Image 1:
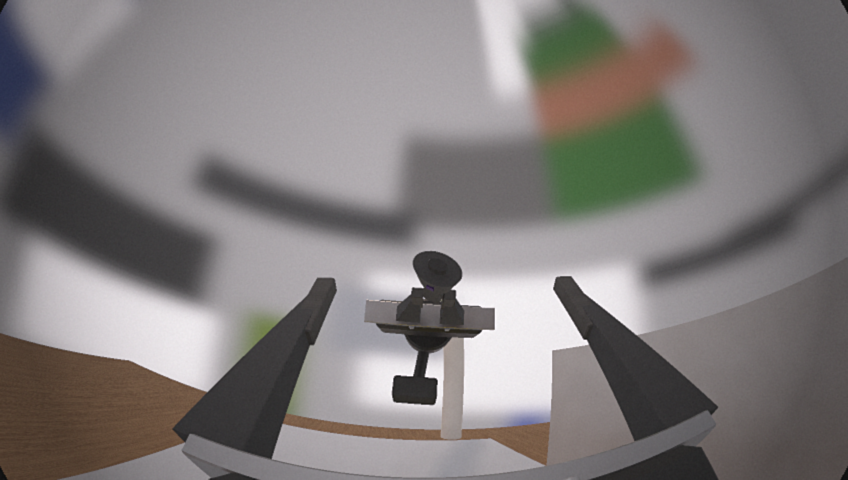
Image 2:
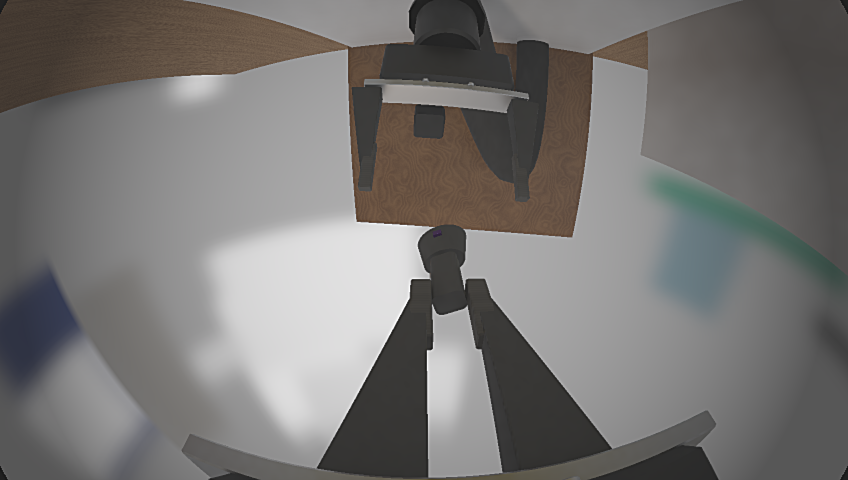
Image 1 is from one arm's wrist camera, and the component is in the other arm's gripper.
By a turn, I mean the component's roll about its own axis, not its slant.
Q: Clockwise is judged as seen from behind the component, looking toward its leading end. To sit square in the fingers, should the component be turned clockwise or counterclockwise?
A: clockwise

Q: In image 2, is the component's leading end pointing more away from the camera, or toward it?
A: away

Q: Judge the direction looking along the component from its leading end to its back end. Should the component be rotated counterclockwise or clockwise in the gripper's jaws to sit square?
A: counterclockwise

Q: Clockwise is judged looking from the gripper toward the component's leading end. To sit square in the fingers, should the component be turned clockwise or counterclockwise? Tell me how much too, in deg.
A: clockwise, 20°
